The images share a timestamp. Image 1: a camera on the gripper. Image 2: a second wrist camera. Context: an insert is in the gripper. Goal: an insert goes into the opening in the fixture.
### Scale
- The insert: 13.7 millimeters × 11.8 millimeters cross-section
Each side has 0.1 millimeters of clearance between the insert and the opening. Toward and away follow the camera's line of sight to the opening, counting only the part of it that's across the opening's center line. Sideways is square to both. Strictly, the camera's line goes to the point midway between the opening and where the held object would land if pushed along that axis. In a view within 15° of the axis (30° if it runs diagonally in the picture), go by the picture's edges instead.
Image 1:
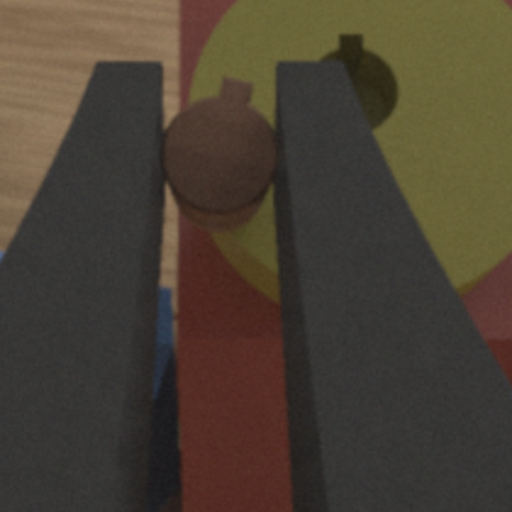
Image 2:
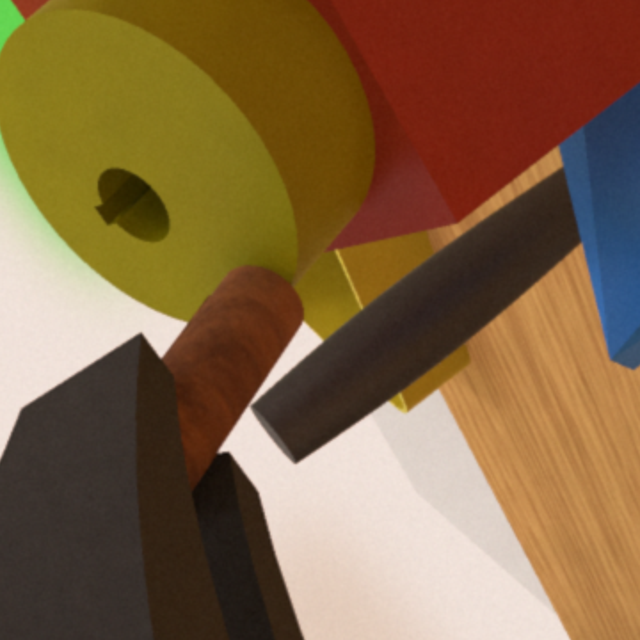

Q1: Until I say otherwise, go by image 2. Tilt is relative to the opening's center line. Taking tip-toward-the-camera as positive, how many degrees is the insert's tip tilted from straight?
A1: -9 degrees
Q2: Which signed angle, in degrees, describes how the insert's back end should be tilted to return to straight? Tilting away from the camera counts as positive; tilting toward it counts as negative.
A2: +9°
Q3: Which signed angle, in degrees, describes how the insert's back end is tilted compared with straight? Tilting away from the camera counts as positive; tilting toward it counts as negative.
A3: -9°
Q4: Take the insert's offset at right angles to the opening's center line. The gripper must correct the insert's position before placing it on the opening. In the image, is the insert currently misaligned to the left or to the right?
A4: To the right
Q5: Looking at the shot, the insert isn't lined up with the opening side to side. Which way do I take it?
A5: Left
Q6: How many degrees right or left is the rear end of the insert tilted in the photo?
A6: 3° right.
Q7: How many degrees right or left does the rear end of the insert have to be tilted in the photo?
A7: 3° left.
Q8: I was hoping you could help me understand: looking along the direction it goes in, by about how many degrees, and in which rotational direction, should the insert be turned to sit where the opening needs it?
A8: 14° counterclockwise
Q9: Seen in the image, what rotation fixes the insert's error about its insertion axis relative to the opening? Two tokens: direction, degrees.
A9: anticlockwise 14
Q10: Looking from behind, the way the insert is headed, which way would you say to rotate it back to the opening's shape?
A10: Counterclockwise.
